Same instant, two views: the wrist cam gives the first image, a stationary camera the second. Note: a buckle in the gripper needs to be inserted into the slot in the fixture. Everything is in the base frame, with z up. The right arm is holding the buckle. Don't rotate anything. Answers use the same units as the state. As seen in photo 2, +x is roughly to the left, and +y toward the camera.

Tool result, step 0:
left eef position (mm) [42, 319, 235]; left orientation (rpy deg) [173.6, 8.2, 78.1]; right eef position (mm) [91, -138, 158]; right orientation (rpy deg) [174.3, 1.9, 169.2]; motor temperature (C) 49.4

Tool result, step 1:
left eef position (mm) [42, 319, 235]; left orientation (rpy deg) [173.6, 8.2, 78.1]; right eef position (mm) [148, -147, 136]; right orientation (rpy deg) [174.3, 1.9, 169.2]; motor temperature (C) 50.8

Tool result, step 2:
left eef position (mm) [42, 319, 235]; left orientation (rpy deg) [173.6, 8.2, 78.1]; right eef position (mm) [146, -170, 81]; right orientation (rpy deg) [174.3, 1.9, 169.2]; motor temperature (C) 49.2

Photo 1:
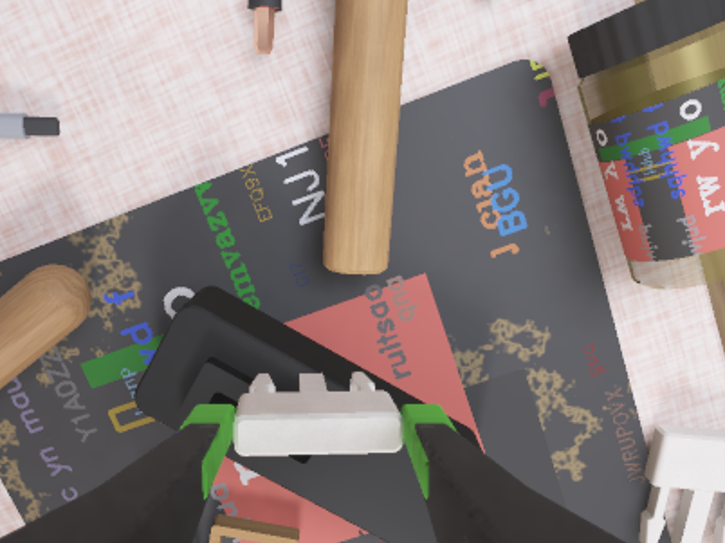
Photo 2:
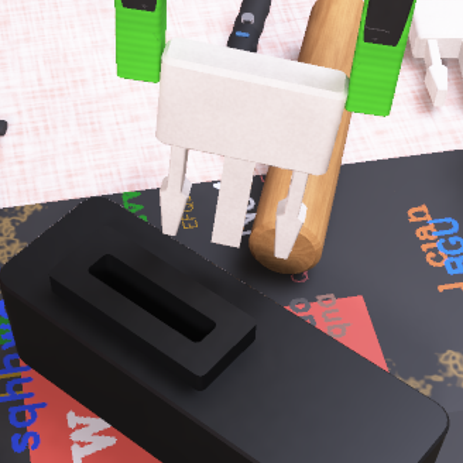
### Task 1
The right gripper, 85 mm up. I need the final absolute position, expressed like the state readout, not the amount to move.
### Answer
[146, -170, 166]
